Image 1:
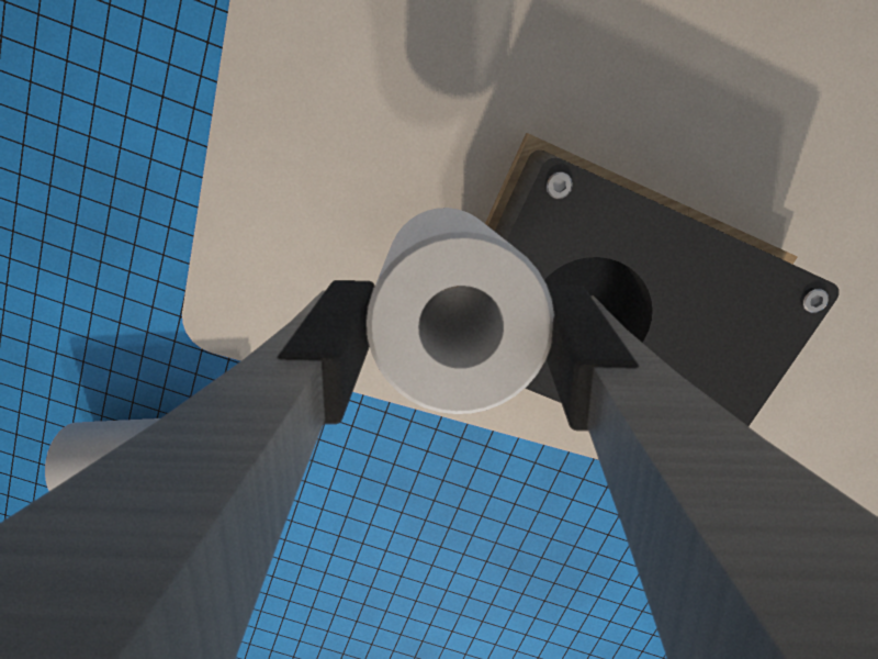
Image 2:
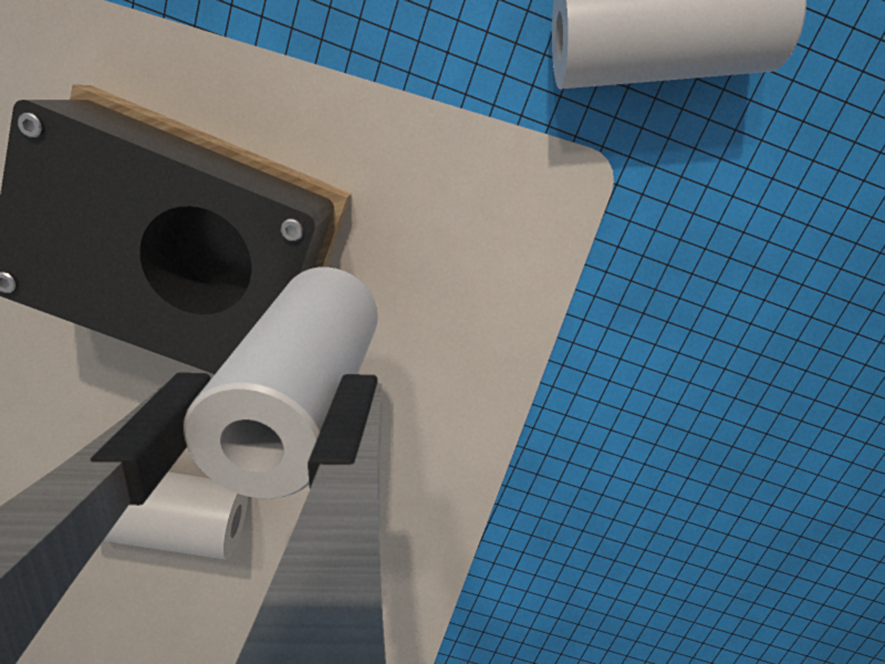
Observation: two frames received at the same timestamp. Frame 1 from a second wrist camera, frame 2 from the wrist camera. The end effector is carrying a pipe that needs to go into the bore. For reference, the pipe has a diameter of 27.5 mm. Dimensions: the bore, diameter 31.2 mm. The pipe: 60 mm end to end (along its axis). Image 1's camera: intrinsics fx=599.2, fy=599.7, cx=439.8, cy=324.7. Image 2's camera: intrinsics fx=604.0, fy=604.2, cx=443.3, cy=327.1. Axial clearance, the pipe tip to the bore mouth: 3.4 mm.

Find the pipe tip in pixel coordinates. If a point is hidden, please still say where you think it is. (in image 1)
[444, 265]
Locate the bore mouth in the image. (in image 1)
[590, 316]
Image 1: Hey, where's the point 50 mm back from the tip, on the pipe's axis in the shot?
[456, 311]
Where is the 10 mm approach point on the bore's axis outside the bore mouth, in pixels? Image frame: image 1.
[598, 330]
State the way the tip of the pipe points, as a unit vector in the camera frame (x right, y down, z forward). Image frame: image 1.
[-0.03, -0.25, 0.97]
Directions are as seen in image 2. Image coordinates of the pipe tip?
[329, 313]
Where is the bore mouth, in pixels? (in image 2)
[195, 262]
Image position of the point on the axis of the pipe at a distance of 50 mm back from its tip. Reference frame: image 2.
[270, 415]
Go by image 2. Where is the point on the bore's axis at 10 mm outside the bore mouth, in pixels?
[180, 271]
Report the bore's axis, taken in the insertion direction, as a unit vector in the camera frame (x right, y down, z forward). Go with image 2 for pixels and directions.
[0.02, -0.35, 0.93]
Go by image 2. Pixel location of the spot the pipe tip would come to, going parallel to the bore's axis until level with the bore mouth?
[331, 309]
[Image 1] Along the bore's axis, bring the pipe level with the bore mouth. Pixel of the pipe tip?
[444, 261]
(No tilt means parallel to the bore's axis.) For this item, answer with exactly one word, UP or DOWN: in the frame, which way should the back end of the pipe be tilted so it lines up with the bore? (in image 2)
UP
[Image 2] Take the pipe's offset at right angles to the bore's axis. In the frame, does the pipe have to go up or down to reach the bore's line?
It has to go up in the frame.
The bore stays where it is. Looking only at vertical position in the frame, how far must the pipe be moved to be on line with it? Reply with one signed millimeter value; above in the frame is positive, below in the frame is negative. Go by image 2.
+14 mm
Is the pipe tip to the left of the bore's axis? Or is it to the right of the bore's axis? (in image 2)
right
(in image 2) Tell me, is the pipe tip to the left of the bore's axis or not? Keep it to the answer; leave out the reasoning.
no
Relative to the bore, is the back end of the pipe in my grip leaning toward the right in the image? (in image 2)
No
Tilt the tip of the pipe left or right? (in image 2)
Left
